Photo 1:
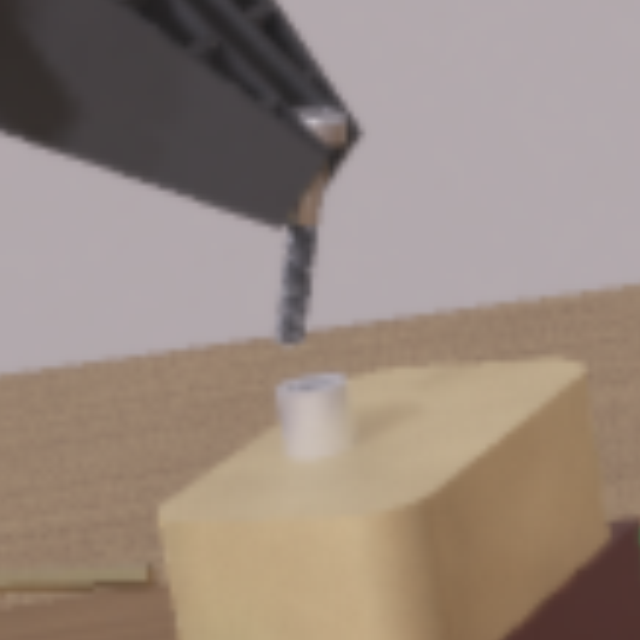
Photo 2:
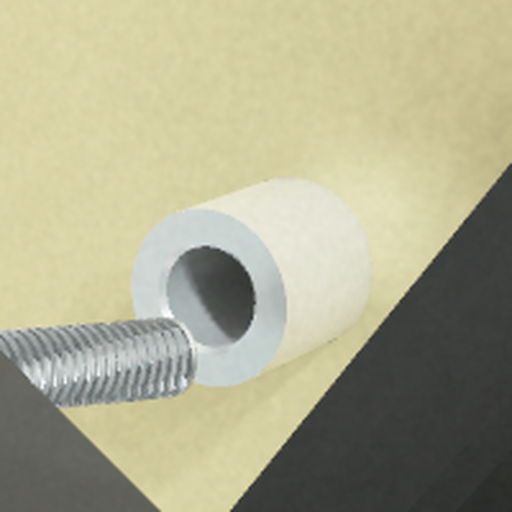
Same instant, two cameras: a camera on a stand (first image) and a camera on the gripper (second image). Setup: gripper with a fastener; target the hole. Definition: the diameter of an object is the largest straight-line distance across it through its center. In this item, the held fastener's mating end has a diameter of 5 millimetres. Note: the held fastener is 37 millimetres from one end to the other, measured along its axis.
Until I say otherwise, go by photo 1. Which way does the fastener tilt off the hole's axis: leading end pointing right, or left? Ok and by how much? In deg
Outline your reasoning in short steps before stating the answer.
Leading end at (288, 341)
30 mm back along its center line: (312, 156)
If it were straight, that would be at (256, 154)
The difference has a component of 54.1 px right
At about 6.49 px/mm, that's 54.1 / 6.49 = 8.3 mm
Its back end leans asin(8.3 / 30) = 16° that way, so its leading end points left
Answer: Left, 16°

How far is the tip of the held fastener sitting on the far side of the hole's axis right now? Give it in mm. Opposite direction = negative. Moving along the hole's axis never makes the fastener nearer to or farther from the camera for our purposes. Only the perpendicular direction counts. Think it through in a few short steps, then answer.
Photo 1: leading end at (288, 341), hole at (311, 384)
Photo 2: leading end at (172, 357), hole at (207, 298)
Let g be the gap along the axis, d the offset away from photo 1's camera, and s the offset to the right in photo 1
s ≈ -2.4 mm
In photo 1 it looks 7.1 mm out along the axis: 0.97 g + 0.23 d = 7.1
In photo 2 it looks 2.5 mm across the axis (down is positive): 0.8 d - 0.6 s = 2.5
Solving: g = 7.0 mm, d = 1.3 mm
Answer: 1.3

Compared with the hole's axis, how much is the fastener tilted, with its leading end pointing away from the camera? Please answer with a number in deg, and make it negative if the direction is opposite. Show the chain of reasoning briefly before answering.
If it were straight, the fastener would be seen about 77° from end-on
It's seen about 73° from end-on
Its back end leans 77 - 73 = 4° towards the camera, so its leading end points away from the camera
Answer: 4
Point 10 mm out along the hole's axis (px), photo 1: (301, 322)
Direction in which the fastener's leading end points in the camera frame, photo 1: [-0.15, 0.95, 0.26]
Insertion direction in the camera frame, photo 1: [0.14, 0.96, 0.22]
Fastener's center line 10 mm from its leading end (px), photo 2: (41, 368)
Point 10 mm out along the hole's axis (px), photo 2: (114, 336)
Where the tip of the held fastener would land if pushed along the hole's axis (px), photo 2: (235, 329)
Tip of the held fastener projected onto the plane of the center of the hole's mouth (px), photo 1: (296, 385)

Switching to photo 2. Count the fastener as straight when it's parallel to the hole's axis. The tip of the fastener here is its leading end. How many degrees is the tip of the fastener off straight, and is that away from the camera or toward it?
10°, toward the camera

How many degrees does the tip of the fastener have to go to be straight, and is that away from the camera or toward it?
10°, away from the camera
